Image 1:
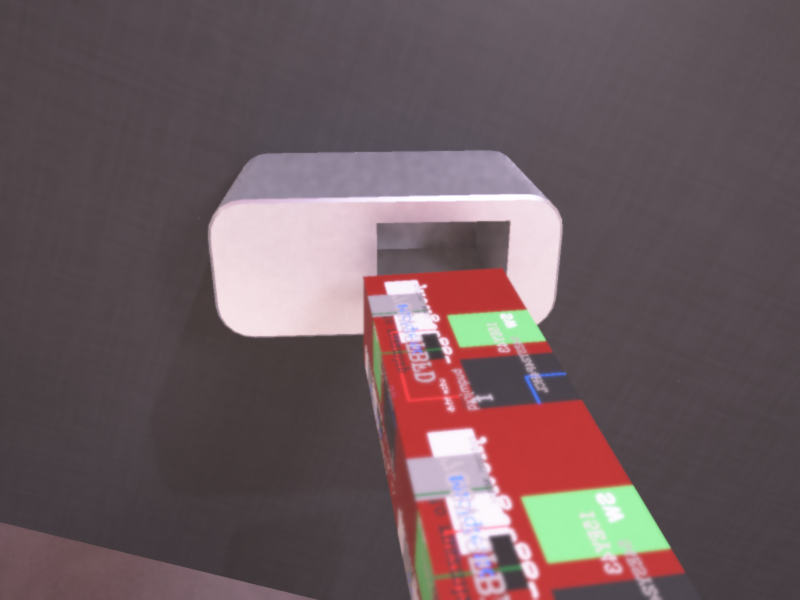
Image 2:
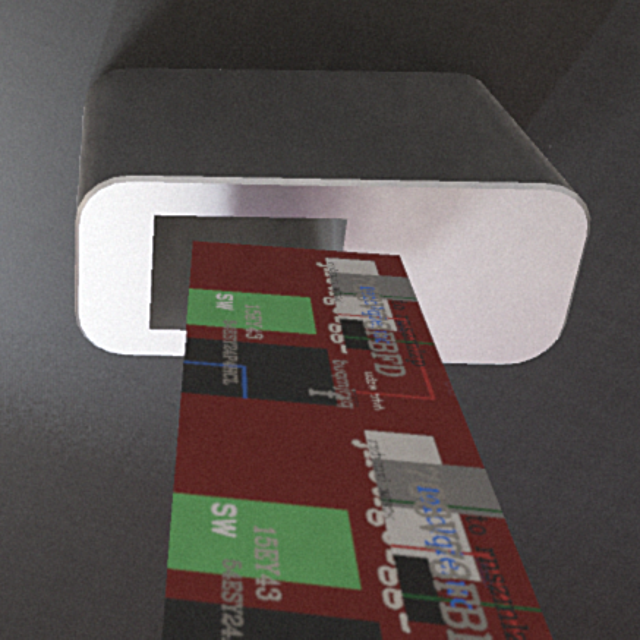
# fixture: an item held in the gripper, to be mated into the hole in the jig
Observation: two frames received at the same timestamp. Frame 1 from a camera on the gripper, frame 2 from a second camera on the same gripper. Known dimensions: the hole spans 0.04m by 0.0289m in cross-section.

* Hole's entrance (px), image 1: (442, 267)
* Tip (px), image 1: (431, 314)
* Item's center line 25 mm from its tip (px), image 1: (451, 367)
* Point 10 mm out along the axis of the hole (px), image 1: (446, 279)
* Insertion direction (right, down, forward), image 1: [-0.05, -0.40, 0.92]
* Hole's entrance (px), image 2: (244, 276)
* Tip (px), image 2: (288, 312)
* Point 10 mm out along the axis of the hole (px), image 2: (250, 301)
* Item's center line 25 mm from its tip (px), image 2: (296, 377)
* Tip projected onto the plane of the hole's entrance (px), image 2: (273, 254)
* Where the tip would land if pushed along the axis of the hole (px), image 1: (424, 284)
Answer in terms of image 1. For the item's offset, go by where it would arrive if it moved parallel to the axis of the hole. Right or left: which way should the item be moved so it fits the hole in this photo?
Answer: right
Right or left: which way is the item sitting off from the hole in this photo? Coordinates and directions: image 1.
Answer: left
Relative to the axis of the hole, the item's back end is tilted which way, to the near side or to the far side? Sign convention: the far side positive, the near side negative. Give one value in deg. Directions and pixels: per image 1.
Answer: +9
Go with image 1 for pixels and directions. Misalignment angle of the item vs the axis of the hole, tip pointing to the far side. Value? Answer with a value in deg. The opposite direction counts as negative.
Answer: -9
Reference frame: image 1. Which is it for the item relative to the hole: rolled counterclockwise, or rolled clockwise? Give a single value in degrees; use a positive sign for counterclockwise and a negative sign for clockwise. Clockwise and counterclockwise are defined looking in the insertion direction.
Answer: 0
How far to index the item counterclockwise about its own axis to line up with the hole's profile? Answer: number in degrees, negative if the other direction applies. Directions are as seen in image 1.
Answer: 0
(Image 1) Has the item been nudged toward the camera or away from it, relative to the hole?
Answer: Away from it
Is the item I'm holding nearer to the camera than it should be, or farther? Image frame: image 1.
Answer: It's farther than it should be.
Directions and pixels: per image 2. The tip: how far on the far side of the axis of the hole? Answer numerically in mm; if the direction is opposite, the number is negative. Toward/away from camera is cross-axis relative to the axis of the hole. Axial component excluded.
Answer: -3.8
